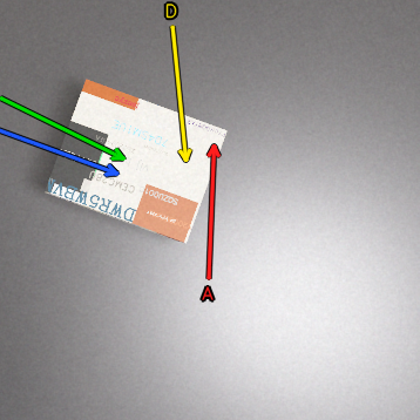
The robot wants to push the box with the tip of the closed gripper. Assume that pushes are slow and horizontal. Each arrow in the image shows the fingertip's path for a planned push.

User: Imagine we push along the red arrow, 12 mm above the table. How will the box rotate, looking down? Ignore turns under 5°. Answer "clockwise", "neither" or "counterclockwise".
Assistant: counterclockwise
